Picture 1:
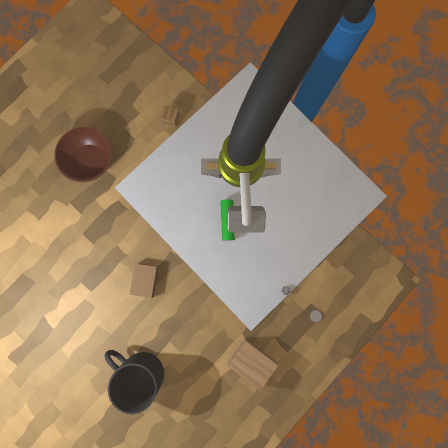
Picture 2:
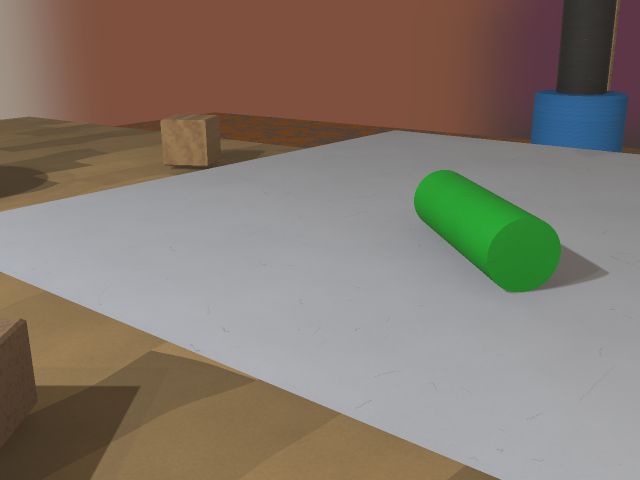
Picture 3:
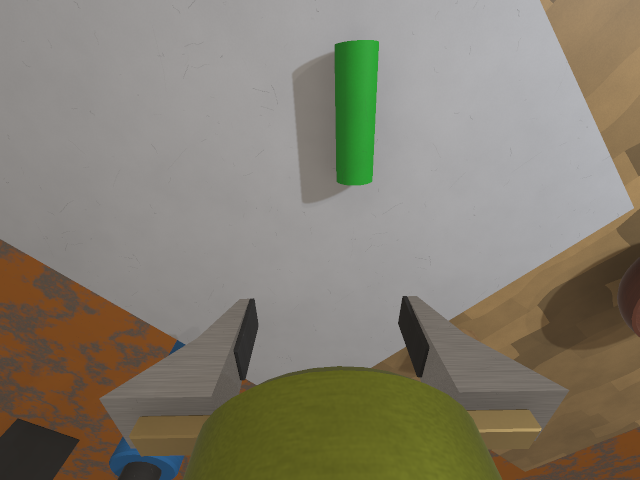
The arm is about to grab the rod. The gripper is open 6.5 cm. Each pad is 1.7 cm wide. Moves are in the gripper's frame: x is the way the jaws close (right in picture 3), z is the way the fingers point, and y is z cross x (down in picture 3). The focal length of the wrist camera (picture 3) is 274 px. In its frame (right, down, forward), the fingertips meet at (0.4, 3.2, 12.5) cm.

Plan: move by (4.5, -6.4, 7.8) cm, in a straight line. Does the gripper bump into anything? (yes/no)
no
